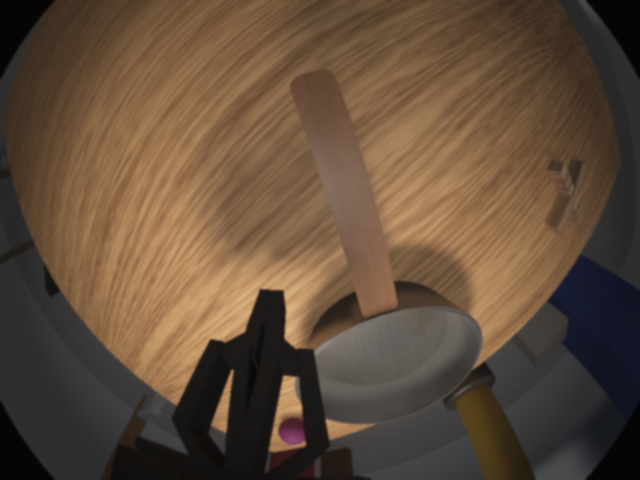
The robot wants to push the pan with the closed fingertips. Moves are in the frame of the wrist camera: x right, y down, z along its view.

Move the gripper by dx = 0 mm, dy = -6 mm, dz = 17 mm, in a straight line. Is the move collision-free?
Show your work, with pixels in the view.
Path of the gripper's tip: [273, 300] to [278, 285]
Height above the table: 40 mm to 22 mm
Nothing is in the way.
Answer: Yes.

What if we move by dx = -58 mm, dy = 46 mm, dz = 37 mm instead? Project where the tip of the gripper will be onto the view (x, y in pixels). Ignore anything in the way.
[219, 335]

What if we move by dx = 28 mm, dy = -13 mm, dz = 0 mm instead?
[319, 279]
